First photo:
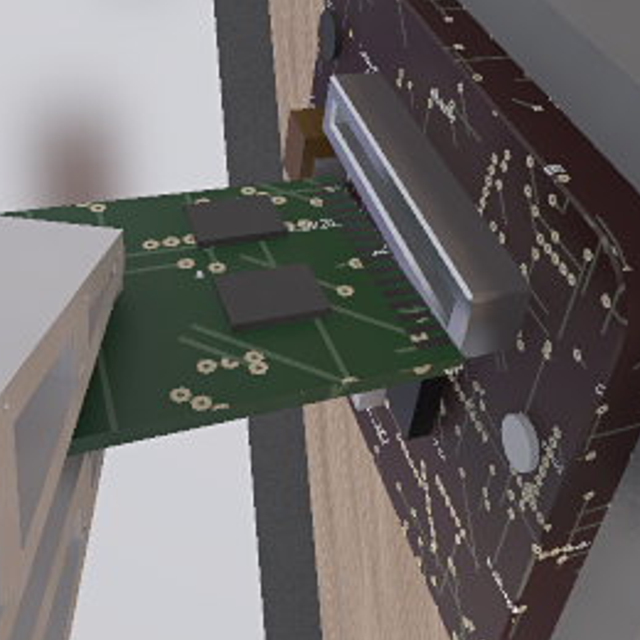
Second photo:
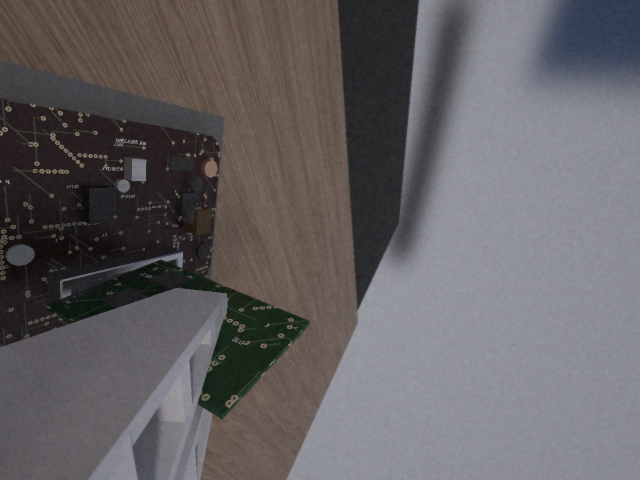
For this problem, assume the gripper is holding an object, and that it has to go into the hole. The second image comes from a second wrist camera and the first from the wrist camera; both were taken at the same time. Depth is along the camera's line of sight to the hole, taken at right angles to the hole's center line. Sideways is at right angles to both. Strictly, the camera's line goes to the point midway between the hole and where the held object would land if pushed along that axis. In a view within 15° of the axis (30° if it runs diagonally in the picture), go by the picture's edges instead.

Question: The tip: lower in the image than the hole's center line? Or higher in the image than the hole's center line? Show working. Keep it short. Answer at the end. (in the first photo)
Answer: Tip at (391, 259), hole at (383, 199)
Gap along the axis ≈ 2.1 mm
Pushed straight in, it lands at (409, 256)
Its miss has a component of 59.8 px down in the image
Scale that way ≈ 9.05 px/mm
Offset = 59.8 / 9.05 = 6.6 mm
=> lower
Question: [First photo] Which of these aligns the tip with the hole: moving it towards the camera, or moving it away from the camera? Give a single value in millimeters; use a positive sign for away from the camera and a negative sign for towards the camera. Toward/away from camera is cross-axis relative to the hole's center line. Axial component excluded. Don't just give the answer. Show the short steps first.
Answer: The first photo: tip at (391, 259), hole at (383, 199)
The second photo: tip at (111, 280), hole at (132, 275)
Let g be the gap along the axis, d the offset away from the first photo's camera, and s the offset downward in the first photo
s ≈ 6.6 mm
In the first photo it looks -0.1 mm out along the axis: 0.92 g + 0.38 d - 0.01 s = -0.1
In the second photo it looks 4.0 mm across the axis (down is positive): -0.99 d - 0.17 s = 4.0
Solving: g = 2.1 mm, d = -5.2 mm
=> 5.2
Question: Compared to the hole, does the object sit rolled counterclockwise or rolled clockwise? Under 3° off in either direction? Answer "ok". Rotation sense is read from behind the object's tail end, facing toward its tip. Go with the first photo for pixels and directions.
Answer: counterclockwise
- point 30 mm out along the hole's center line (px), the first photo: (113, 233)
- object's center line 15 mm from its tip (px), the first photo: (256, 280)
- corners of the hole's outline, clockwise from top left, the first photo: (333, 103), (452, 300), (446, 322), (330, 123)
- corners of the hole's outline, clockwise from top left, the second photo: (72, 287), (177, 259), (177, 266), (72, 296)
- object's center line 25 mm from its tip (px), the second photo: (167, 308)
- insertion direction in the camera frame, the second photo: [-0.88, -0.26, 0.38]
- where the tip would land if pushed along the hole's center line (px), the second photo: (107, 278)
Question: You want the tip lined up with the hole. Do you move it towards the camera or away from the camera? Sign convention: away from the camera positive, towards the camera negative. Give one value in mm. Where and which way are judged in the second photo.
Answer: 7.3
